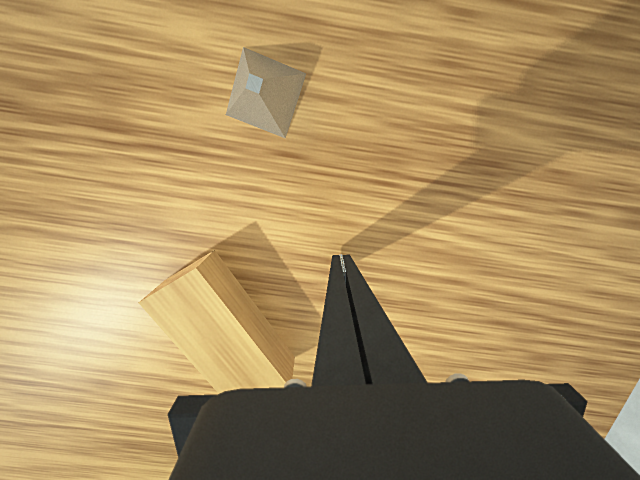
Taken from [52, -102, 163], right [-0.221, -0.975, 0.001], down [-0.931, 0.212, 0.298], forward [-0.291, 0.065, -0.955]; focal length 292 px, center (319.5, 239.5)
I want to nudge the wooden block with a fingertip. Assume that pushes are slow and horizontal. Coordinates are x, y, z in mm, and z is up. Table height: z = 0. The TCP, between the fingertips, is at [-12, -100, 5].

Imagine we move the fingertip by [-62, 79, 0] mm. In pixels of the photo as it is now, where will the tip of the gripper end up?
[242, 372]

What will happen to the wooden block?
It slides, and turns clockwise by about 40° (seen from above).
